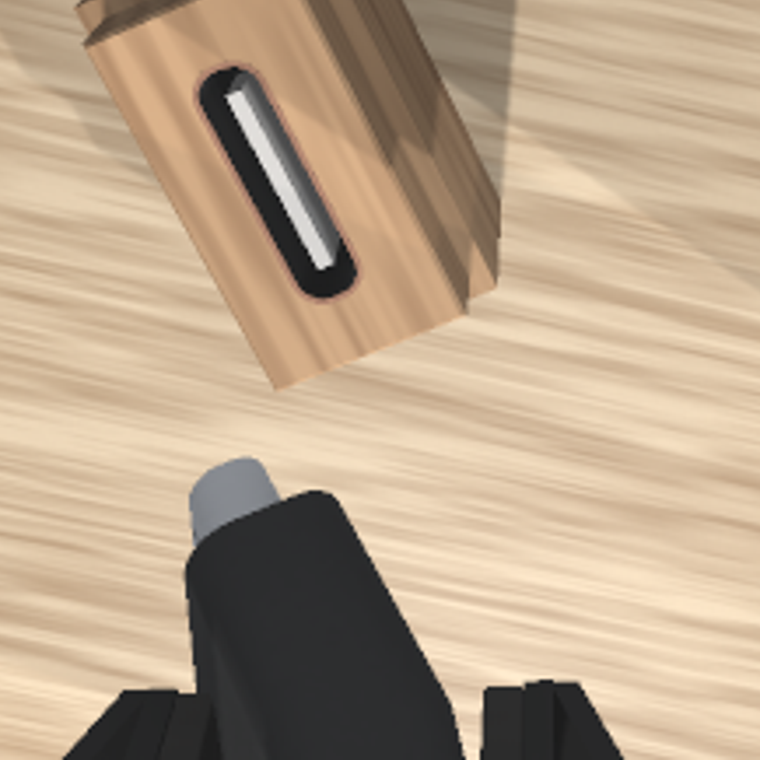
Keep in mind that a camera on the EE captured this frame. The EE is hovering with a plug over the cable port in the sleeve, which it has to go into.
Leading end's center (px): [233, 577]
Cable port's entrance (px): [279, 185]
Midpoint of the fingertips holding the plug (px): [354, 738]
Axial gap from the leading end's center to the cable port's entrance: 37 mm
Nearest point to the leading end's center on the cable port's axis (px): [187, 428]
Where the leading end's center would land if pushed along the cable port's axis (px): [311, 301]
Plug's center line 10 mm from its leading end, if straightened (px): [202, 687]
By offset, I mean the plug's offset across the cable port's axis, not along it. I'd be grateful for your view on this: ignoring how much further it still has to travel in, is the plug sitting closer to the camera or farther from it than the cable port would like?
farther
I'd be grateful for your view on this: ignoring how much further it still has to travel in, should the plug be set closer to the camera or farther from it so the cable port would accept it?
closer
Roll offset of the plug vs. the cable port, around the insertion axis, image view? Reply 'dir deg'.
cw 22.7
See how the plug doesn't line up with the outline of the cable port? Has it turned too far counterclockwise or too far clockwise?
clockwise
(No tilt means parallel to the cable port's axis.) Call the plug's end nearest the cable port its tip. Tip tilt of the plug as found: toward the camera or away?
As found, the tip is tilted 5.3° toward the camera.
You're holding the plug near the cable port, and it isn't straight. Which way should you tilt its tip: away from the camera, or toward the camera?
away
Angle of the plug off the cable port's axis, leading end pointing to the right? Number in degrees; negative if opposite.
-33.5
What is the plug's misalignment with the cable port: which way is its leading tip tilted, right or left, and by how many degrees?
Left, 33.5 degrees
